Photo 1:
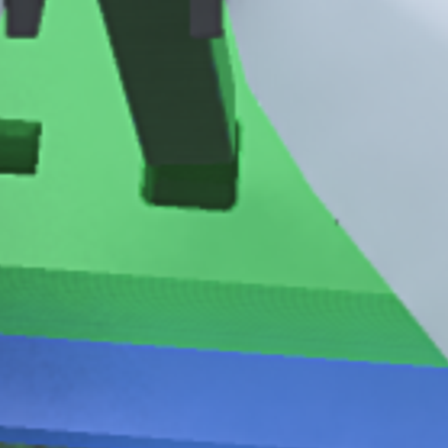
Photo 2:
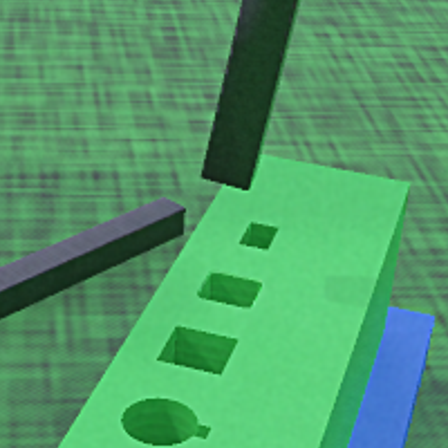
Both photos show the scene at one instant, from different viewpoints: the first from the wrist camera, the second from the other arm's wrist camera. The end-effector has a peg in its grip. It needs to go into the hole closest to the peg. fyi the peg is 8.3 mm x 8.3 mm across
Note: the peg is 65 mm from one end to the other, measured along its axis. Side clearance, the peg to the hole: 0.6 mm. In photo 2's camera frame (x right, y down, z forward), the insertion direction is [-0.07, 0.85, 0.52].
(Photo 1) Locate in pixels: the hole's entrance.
(191, 159)
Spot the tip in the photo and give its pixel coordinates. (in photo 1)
(189, 120)
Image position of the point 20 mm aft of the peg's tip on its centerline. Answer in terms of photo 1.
(166, 22)
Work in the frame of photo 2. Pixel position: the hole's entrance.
(230, 288)
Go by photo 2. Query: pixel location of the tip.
(228, 175)
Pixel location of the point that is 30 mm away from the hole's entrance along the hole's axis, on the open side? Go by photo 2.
(246, 132)
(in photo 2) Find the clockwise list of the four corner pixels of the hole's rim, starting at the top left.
(212, 269), (263, 280), (250, 308), (197, 296)
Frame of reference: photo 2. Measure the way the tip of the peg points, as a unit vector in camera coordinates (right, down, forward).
[-0.21, 0.87, 0.45]
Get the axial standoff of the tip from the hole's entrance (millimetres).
22 mm
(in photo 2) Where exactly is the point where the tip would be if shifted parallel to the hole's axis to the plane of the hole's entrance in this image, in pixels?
(218, 285)
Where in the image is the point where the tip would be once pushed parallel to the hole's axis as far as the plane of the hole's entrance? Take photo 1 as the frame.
(190, 182)
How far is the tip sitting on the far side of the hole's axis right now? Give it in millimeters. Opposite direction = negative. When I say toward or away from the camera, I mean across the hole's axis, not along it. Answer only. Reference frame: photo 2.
1
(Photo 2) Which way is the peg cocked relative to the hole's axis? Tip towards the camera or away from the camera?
towards
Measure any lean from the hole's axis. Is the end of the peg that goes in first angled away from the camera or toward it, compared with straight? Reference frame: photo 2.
toward
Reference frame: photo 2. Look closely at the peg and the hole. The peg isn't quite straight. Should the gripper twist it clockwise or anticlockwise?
clockwise
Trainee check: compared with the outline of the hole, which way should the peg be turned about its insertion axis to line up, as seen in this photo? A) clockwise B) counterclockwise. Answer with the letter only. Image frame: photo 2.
A
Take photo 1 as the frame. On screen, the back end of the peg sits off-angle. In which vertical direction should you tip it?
Down
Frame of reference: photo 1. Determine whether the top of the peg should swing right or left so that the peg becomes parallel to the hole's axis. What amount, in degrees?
right, 5°
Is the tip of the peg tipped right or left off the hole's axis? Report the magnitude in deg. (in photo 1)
right, 5°
